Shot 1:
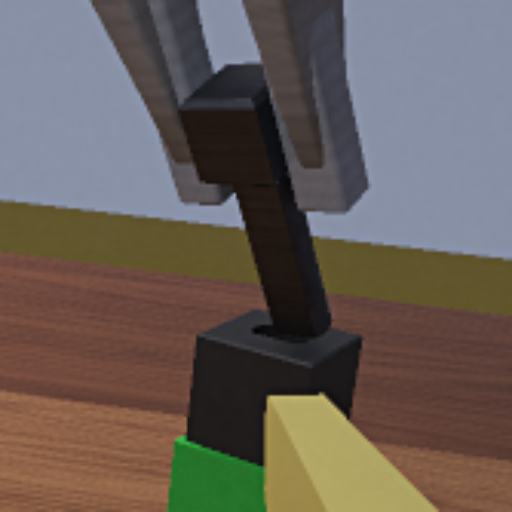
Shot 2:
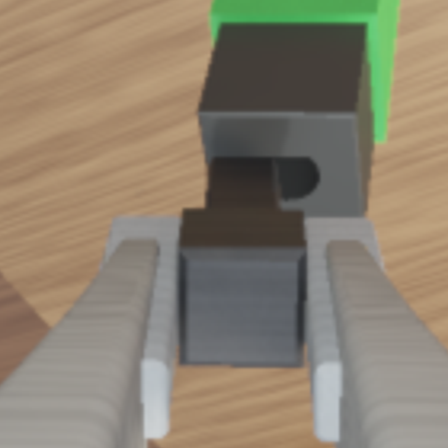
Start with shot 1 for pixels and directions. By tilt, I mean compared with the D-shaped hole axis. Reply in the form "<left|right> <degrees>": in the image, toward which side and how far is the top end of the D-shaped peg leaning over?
left 19

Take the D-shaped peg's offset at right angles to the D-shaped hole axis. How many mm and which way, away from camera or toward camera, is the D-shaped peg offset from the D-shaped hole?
3.8 mm toward the camera.

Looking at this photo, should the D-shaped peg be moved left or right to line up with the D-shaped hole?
It should be moved left.

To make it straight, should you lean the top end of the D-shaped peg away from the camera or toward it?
away

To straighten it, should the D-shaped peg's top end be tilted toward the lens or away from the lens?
Away from the lens, 19 degrees.

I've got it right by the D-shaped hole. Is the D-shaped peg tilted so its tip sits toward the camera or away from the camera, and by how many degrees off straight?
Tip away from the camera, 19°

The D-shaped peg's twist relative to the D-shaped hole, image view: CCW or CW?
CW

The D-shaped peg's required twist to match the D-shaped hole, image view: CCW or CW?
CCW

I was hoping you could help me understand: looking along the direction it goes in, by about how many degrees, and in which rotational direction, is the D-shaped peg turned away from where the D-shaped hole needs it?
5° clockwise
